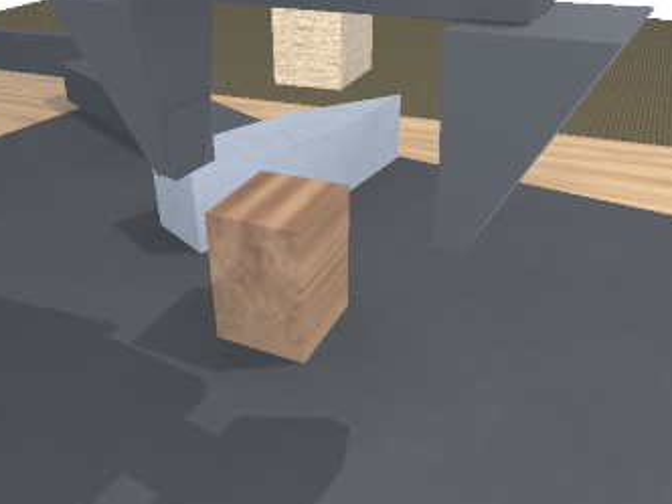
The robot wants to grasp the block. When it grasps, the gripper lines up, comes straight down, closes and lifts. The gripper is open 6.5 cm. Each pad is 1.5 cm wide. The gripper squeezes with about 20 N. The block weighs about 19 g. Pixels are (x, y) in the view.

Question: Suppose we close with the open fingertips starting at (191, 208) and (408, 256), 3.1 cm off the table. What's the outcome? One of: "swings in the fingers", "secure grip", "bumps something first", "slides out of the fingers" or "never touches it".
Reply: secure grip
